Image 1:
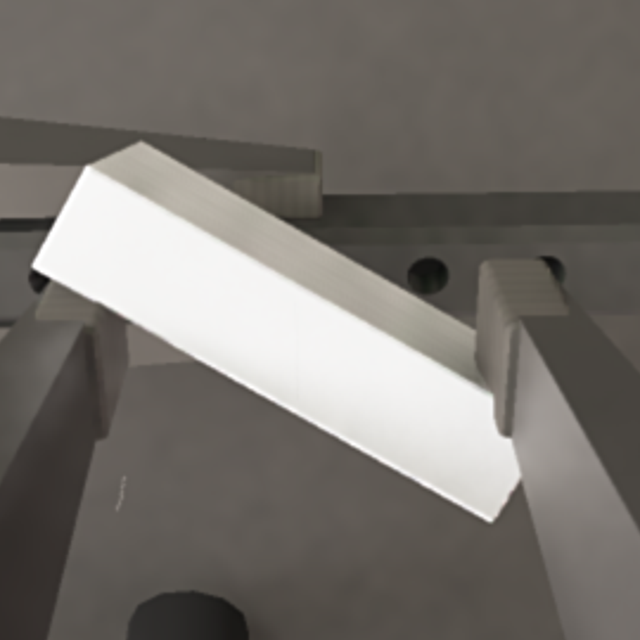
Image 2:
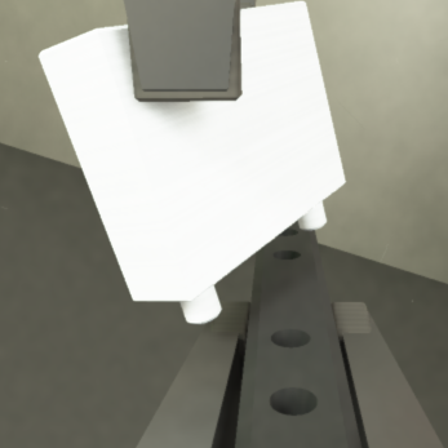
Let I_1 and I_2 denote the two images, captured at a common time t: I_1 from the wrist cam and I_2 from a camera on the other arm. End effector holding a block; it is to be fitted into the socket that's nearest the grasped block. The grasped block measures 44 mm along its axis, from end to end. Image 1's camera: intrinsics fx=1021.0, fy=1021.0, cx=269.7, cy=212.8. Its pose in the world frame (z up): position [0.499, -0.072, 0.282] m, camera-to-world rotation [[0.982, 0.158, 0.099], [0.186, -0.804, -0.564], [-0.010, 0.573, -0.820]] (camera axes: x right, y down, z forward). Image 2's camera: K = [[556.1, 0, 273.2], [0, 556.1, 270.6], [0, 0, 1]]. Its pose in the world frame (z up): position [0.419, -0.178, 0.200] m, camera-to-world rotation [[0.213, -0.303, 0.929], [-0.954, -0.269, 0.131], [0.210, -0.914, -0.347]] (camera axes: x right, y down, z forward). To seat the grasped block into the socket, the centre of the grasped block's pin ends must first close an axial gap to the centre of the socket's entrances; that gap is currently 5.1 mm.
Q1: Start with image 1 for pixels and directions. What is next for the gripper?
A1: Swing the block's tail end 15° away from the camera, pivoting on its leading end. Roll it 31° counterclockwise, as seen from its tail end. Shift the block 0.41 cm away from the camera. Then push it straight in.
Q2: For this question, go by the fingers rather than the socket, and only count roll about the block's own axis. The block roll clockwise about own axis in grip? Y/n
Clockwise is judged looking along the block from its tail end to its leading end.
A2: Yes
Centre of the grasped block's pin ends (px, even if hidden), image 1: (294, 267)
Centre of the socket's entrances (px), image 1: (295, 277)
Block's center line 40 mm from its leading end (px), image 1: (294, 337)
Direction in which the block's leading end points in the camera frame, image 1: [0.02, -0.14, 0.99]
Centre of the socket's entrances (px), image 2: (288, 289)
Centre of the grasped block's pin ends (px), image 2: (267, 265)
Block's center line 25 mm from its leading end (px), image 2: (230, 137)
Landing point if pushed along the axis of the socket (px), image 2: (267, 289)
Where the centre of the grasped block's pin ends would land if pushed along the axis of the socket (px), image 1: (294, 253)
